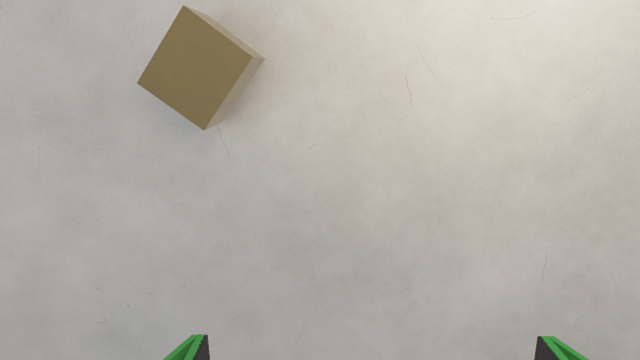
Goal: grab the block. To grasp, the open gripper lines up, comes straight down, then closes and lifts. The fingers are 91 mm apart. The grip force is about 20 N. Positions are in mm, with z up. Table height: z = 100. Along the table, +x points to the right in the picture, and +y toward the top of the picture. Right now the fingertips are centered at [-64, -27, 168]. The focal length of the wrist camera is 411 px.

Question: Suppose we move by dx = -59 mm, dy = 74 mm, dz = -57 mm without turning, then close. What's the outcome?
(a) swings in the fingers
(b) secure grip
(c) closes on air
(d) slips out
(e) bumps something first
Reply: b

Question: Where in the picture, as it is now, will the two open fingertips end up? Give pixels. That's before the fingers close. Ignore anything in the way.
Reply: [82, 78] and [325, 74]

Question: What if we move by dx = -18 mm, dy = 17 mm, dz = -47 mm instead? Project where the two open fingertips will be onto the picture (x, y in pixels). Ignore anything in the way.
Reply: [196, 232] and [434, 231]

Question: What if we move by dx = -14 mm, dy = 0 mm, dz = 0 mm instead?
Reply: [161, 352] and [484, 353]

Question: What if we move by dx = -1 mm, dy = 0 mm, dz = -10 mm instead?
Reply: [214, 331] and [514, 333]

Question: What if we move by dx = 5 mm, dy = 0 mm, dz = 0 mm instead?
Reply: [225, 353] and [551, 355]
